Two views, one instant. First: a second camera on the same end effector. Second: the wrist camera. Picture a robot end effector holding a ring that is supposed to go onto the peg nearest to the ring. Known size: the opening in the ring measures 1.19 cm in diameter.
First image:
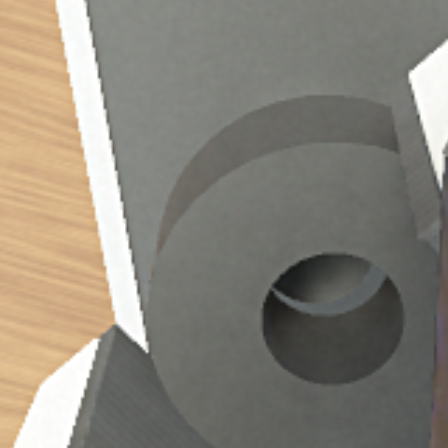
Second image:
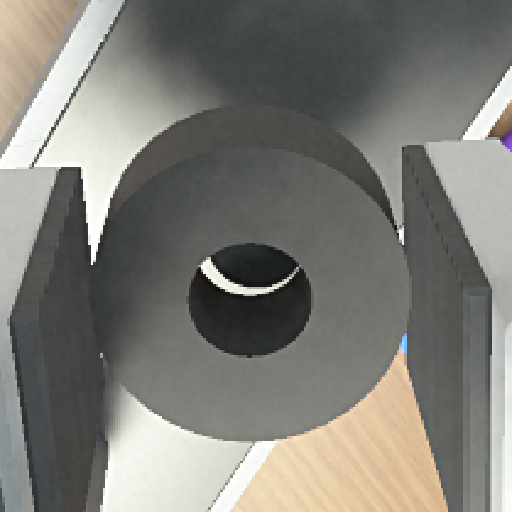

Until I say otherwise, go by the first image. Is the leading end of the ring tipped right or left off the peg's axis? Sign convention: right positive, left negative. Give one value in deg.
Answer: -1
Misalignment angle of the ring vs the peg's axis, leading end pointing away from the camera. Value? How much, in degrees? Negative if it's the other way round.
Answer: 1
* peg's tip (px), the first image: (315, 250)
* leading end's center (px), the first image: (325, 256)
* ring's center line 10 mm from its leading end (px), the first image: (330, 297)
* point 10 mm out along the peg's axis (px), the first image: (317, 292)
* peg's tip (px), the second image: (256, 241)
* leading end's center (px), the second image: (249, 243)
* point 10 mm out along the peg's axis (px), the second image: (259, 277)
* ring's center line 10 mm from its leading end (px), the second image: (250, 280)
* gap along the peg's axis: 1.7 mm
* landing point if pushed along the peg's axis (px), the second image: (249, 237)
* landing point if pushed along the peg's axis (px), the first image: (325, 249)
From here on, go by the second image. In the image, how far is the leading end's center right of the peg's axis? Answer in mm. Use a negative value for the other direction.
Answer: -0.8
